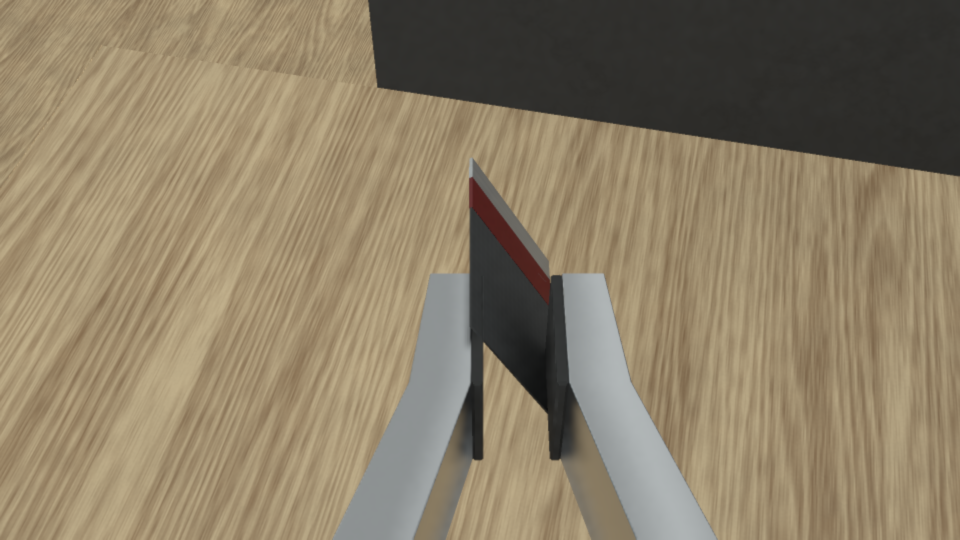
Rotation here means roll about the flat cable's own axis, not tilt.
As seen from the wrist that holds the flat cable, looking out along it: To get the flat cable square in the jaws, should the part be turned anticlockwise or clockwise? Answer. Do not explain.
clockwise
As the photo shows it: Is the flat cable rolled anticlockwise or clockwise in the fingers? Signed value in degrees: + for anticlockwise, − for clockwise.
28
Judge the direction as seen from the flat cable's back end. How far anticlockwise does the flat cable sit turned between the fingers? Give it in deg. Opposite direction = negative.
28
